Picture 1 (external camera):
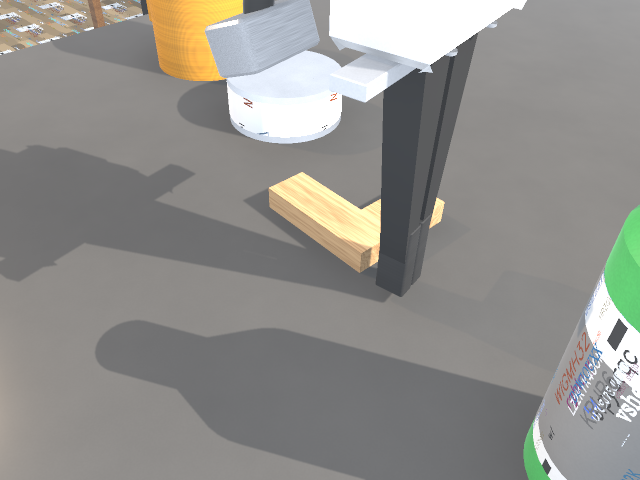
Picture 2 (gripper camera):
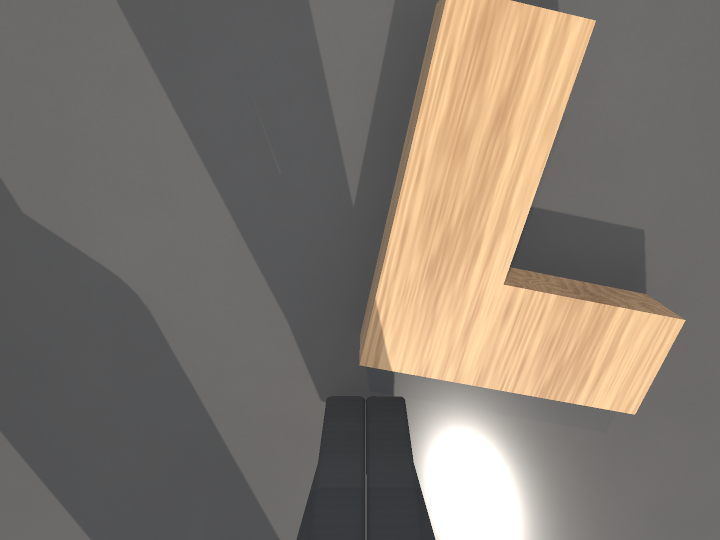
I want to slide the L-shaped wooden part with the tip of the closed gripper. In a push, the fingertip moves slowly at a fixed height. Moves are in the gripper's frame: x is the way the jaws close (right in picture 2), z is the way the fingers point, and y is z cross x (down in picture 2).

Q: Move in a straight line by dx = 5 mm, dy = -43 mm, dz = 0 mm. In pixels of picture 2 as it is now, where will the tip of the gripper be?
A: (388, 270)

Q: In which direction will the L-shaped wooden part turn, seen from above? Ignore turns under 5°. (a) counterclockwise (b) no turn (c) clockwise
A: c
